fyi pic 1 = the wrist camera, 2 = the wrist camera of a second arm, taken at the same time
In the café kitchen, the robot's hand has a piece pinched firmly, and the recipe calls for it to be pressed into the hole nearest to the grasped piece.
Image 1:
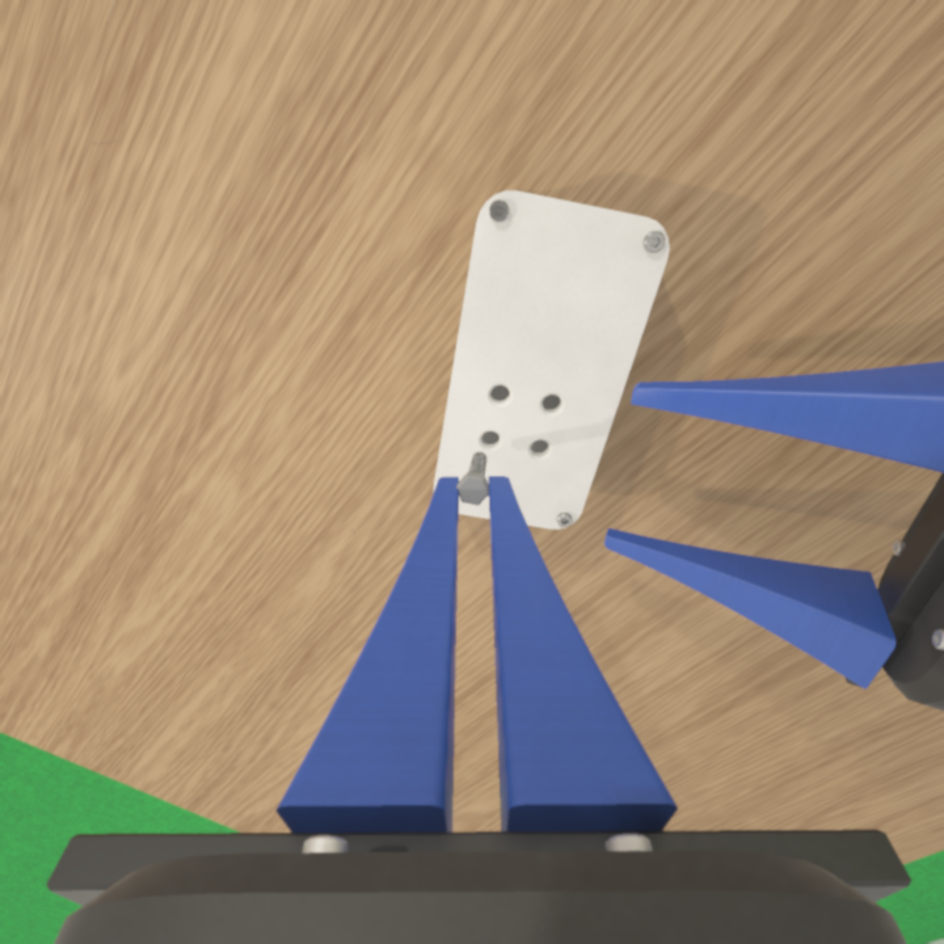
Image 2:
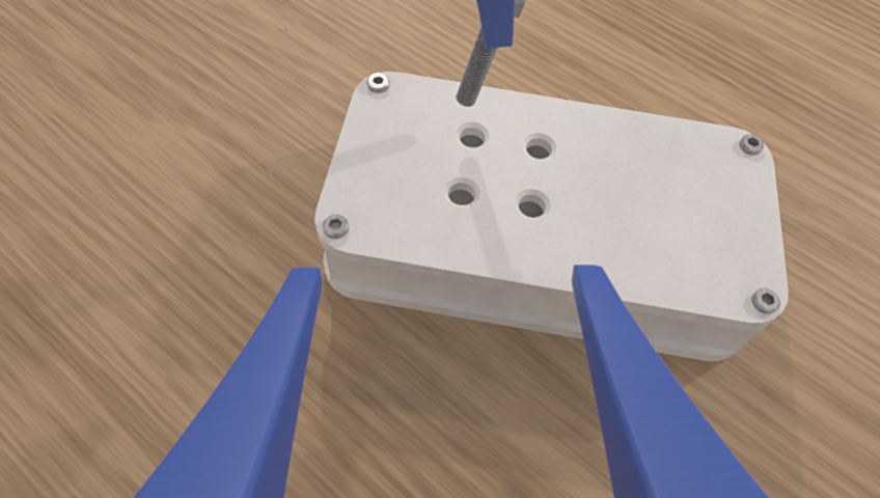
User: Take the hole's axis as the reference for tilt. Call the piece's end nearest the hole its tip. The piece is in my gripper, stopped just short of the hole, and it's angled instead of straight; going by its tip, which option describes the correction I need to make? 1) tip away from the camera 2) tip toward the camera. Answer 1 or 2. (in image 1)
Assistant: 2

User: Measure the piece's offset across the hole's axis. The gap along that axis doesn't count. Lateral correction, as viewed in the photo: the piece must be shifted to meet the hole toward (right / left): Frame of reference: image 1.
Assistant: Right

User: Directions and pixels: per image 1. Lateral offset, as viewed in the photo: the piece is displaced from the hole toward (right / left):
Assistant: Left

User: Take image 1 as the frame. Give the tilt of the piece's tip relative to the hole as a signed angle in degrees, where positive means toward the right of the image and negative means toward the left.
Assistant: +2°

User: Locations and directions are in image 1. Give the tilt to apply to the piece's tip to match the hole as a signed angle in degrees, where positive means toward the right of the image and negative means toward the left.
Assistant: -2°

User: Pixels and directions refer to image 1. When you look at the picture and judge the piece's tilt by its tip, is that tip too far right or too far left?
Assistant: The tip is too far right.

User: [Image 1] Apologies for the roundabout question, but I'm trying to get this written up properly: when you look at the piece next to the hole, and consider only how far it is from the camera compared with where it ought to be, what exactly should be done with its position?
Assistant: Move it closer to the camera

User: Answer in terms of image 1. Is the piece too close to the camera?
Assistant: No.
